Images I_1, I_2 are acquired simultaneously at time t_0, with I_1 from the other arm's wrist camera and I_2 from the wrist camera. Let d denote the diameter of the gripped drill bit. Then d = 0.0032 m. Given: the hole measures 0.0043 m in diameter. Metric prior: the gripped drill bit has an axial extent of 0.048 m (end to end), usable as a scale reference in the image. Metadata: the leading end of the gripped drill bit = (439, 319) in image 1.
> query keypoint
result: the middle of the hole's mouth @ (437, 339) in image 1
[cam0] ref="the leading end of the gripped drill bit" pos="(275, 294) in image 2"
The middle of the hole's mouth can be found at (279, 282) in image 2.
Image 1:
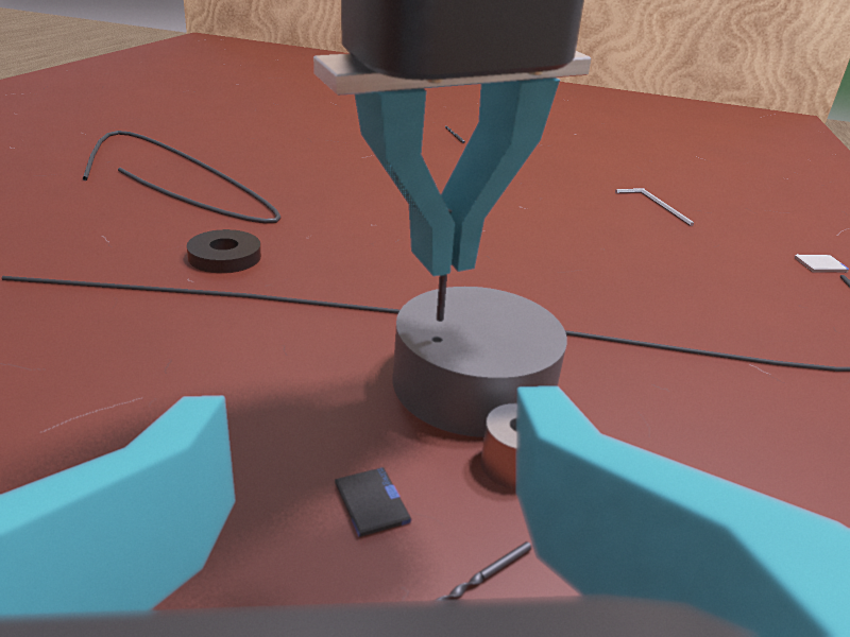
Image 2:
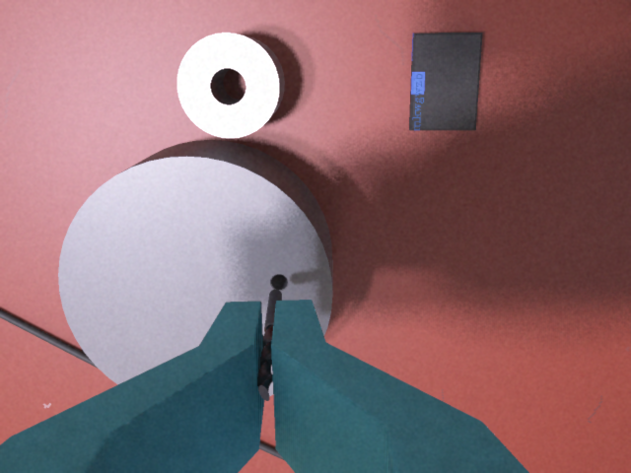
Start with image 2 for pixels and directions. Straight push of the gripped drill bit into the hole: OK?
No. Swing the gripped drill bit's rear end 2° left and 3° away from the camera, pivoting on its leading end. Then push it straight in.
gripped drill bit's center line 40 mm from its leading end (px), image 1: (446, 229)
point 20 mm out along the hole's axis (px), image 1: (441, 296)
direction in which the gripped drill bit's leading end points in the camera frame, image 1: [-0.05, 0.82, 0.57]
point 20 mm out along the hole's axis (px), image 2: (272, 314)
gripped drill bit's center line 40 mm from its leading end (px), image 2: (266, 371)
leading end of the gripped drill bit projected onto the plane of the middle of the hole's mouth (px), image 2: (278, 280)
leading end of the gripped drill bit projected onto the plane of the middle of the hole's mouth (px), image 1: (437, 339)
